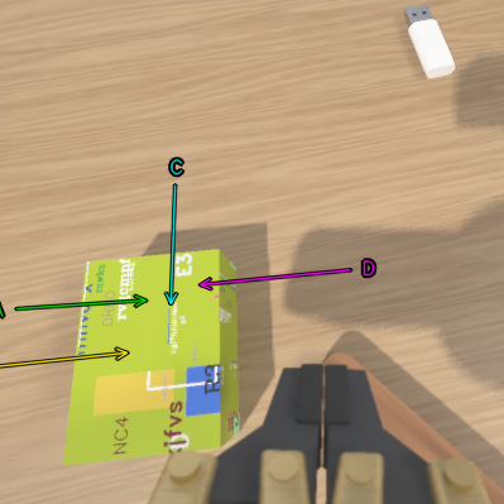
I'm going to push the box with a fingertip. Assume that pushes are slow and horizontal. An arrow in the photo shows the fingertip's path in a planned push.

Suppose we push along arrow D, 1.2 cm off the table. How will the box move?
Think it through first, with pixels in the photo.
The push goes from (350, 270) to (200, 284).
In the photo, it goes mostly left.
The center of mass is at (164, 349).
The push's line passes above the center of mass.
Pushing left, above the center of mass, turns it counterclockwise.
Answer: It slides, and turns counterclockwise by about 25° (seen from above).
